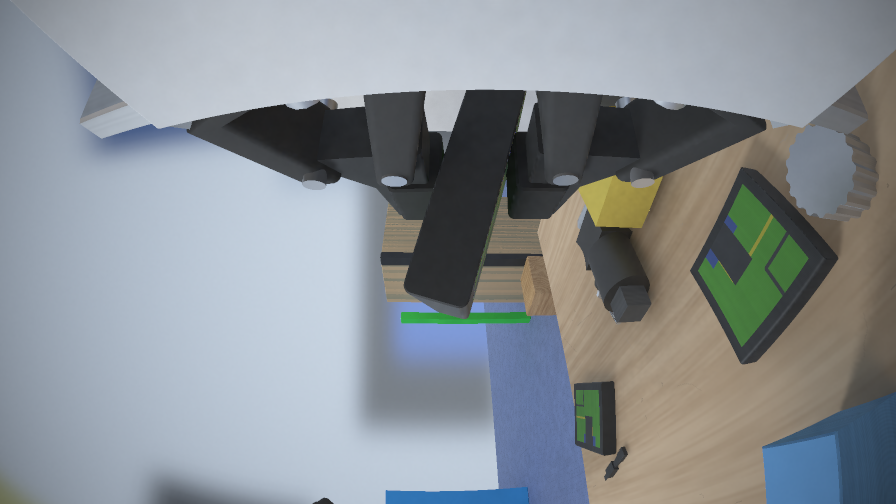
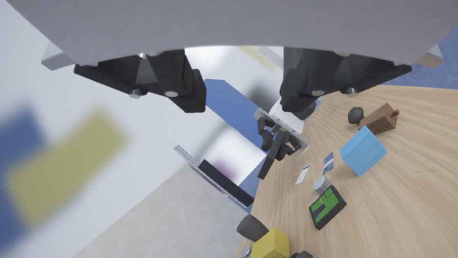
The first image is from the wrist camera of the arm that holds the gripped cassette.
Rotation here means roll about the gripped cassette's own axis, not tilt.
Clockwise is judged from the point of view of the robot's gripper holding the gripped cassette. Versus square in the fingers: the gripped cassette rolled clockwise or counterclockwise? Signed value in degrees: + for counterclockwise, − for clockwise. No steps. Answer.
-16
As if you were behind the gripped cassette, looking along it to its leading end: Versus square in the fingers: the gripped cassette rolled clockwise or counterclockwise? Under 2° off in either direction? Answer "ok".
Clockwise
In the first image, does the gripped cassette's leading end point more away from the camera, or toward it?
Away
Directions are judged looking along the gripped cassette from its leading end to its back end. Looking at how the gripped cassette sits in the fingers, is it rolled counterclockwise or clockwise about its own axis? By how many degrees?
Counterclockwise, 16°
